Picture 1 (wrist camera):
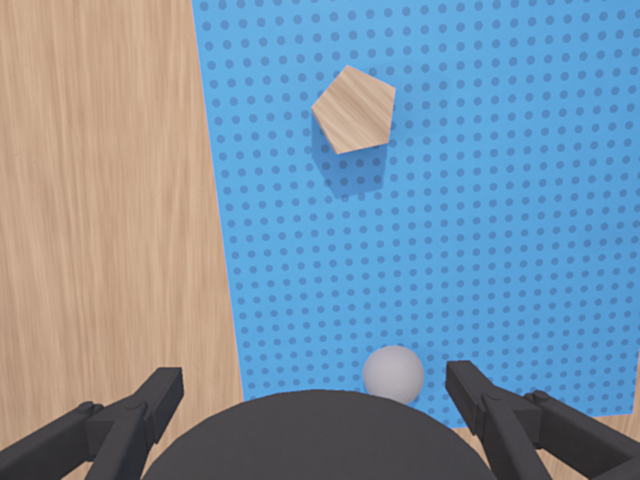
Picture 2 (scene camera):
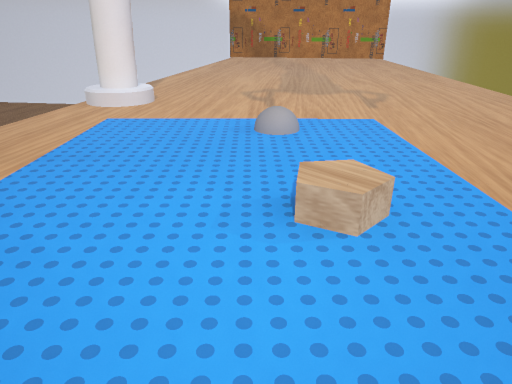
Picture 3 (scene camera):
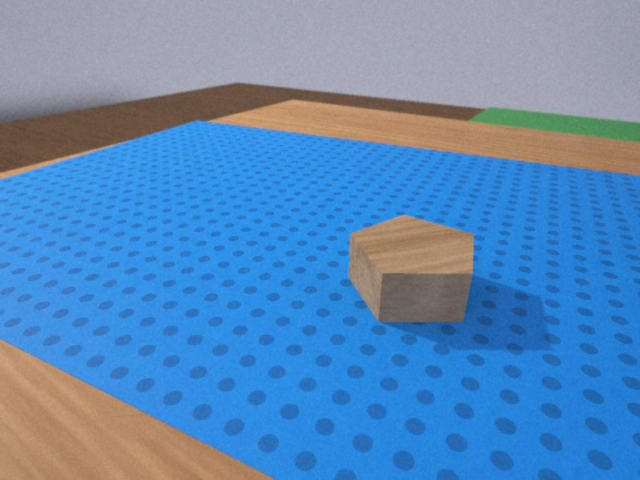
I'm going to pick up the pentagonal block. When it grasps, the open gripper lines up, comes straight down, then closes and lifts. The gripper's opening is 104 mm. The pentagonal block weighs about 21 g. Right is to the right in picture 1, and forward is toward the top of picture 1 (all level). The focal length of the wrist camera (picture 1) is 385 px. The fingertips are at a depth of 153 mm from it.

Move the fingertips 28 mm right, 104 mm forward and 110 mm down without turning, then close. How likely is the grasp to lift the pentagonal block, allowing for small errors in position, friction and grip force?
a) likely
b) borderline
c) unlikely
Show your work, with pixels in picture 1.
Open fingertips: (273, 128) and (440, 126)
Their height above the table: 9 mm
Way in: clear.
The fingers overlap it by 12 mm from their tips.
Width at the pads: 43 mm
Once gripped, the pads press on it about 20° from head-on.
Weight: about 21 g
Center of mass: (354, 113), 8 mm horizontally from the middle of where it's gripped
The pads can hold that.
Answer: a

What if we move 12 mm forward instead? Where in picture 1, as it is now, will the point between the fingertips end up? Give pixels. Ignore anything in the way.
(315, 349)

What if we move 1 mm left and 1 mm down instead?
(313, 376)

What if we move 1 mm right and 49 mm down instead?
(316, 324)

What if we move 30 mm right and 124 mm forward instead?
(405, 39)
